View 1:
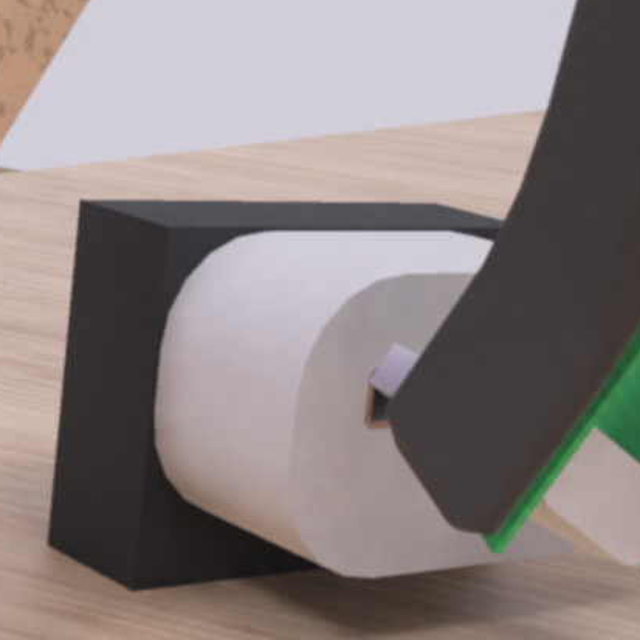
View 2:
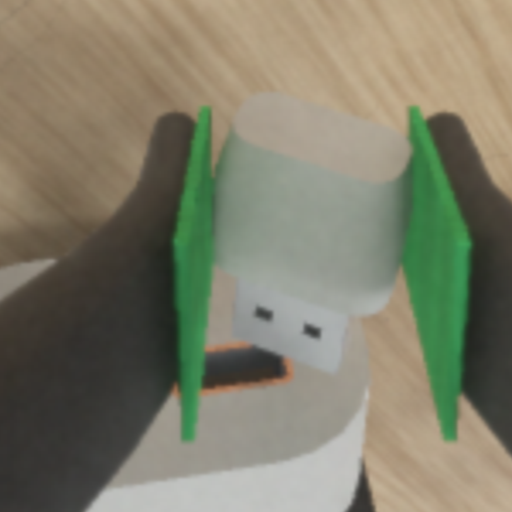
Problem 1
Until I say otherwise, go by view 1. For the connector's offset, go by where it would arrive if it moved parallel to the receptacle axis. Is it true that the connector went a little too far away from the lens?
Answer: No
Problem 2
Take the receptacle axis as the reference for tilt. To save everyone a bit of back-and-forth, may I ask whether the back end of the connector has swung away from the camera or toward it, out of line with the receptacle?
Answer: Toward
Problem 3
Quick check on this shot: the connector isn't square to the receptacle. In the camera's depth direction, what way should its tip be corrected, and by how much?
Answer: Toward the camera, 4°
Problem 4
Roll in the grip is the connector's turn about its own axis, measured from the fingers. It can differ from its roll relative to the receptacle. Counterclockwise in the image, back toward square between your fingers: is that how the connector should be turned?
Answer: Yes
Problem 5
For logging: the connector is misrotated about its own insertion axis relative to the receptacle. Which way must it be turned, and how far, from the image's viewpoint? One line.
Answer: counterclockwise 31 degrees
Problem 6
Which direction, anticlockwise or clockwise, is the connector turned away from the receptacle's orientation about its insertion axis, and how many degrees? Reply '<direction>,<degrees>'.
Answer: clockwise,31
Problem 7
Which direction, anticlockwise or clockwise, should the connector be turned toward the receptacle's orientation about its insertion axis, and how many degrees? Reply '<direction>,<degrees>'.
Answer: anticlockwise,31
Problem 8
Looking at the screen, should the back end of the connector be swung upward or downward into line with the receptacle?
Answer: upward
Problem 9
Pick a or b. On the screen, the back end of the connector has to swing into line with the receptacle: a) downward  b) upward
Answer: b
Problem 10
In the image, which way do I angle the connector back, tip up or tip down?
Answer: Tip down
